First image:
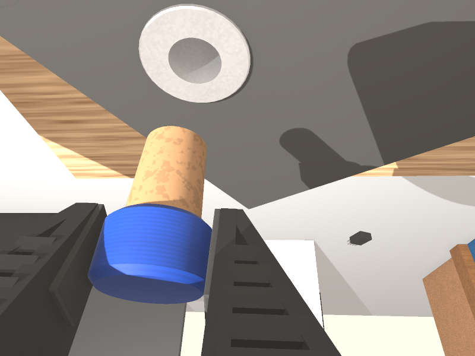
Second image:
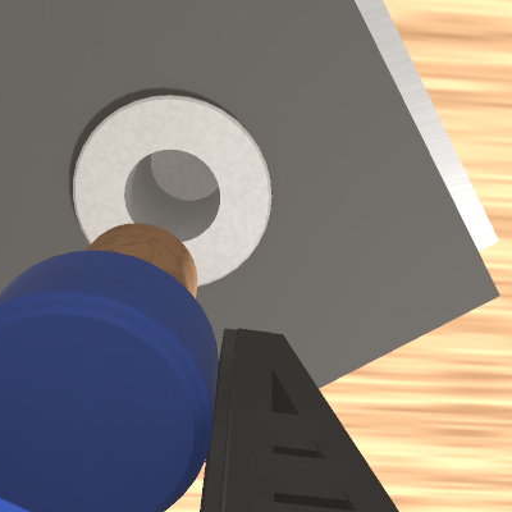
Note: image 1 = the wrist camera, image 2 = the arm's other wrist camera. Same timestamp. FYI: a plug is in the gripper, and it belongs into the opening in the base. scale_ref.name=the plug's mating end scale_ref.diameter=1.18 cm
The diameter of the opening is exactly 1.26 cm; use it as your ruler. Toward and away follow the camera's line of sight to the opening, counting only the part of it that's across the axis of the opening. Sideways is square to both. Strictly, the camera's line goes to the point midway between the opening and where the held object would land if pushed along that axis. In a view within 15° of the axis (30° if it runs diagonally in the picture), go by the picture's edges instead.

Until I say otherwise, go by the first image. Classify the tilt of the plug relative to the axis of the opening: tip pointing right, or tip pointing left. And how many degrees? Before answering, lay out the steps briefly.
Tip at [176, 146]
20 mm back along its center line: [156, 251]
If it were straight, that would be at [156, 251]
The difference has a component of 0.0 px left
At about 6.97 px/mm, that's 0.0 / 6.97 = 0.0 mm
Its tail end leans asin(0.0 / 20) = 0° that way
=> 0°
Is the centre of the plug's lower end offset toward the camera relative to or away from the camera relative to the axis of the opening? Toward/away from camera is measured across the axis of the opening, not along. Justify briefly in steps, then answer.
The first image: tip at [176, 146], opening at [195, 62]
The second image: tip at [139, 279], opening at [172, 197]
Let g be the gap along the axis, d the offset away from the first image's camera, and s the offset to the right in the first image
s ≈ -0.5 mm
In the first image it looks 15.2 mm out along the axis: 0.6 g + 0.8 d = 15.2
In the second image it looks 8.3 mm out along the axis: 0.25 g - 0.96 d + 0.07 s = 8.3
Solving: g = 27.4 mm, d = -1.5 mm
=> toward
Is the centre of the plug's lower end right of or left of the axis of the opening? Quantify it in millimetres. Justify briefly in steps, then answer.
Tip at [176, 146], opening at [195, 62]
Gap along the axis ≈ 27.4 mm
Pushed straight in, it lands at [194, 56]
Its miss has a component of 2.0 px left
Scale that way ≈ 4.35 px/mm
Offset = 2.0 / 4.35 = 0.5 mm
=> 0.5 mm left
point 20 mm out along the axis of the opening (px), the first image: [183, 123]
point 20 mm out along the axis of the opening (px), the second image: [151, 240]
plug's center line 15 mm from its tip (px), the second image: [107, 349]
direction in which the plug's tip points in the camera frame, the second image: [-0.03, -0.28, 0.96]
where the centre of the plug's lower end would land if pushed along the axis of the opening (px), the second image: [171, 208]
